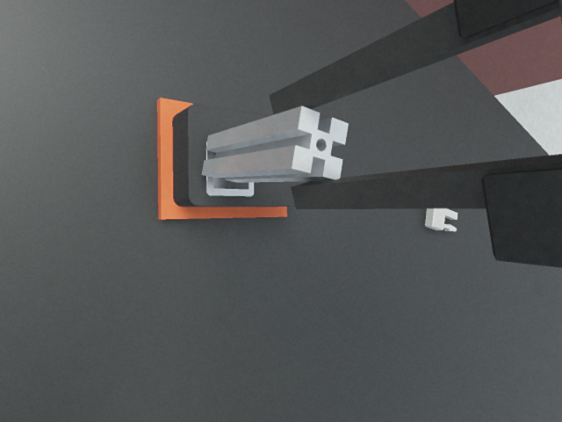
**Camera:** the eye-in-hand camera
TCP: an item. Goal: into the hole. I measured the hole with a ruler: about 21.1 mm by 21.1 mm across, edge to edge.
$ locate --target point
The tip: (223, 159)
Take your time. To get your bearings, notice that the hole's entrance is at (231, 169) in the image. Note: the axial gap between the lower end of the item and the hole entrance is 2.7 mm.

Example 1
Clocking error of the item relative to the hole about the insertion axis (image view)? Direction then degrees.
CW 9 deg
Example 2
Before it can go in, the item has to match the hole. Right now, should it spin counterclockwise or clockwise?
counterclockwise
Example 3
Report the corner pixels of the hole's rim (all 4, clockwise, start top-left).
(213, 147), (248, 151), (248, 189), (213, 188)
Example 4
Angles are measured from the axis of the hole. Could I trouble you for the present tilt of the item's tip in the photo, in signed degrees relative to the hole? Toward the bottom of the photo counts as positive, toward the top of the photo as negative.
-3°
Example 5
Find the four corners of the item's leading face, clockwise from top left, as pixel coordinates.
(208, 135), (243, 145), (237, 182), (201, 174)
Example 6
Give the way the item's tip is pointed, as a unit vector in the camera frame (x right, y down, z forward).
[-0.53, -0.06, 0.85]
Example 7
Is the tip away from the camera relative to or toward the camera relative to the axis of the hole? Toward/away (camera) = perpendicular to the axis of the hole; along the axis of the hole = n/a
Toward
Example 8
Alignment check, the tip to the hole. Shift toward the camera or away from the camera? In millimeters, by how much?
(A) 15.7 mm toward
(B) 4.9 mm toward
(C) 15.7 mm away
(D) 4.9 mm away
D
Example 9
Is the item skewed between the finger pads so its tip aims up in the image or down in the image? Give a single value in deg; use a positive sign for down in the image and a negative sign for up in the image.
-3
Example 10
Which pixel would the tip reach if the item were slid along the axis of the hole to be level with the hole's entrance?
(220, 160)
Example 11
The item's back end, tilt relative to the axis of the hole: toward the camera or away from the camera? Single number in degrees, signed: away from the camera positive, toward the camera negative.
-5
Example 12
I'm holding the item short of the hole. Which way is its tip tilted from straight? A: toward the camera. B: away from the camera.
B
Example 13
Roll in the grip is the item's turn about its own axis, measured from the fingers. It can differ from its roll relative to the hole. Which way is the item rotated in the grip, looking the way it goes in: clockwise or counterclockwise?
clockwise
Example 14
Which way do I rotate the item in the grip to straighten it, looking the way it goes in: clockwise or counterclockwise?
counterclockwise
